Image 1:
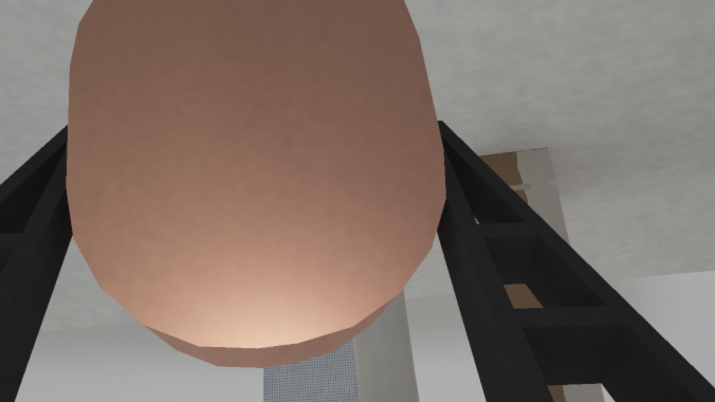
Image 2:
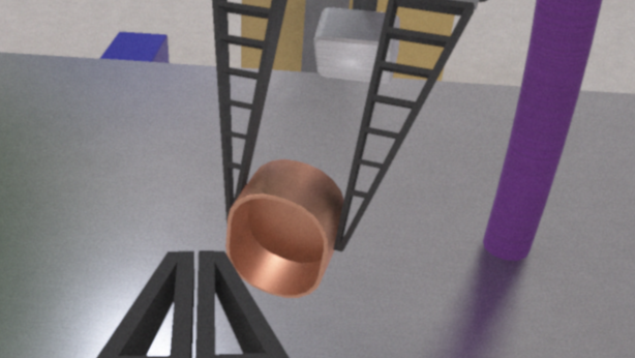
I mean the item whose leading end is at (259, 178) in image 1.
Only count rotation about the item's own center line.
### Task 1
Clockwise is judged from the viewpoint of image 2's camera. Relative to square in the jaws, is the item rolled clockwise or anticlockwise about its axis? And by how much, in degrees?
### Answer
5 degrees clockwise
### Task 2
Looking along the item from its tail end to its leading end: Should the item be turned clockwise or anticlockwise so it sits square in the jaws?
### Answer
Clockwise
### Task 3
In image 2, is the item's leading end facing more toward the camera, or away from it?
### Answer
Toward
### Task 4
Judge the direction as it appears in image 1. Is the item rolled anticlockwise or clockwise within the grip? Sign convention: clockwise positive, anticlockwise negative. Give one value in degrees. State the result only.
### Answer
-5
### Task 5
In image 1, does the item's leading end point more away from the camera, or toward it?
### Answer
Away
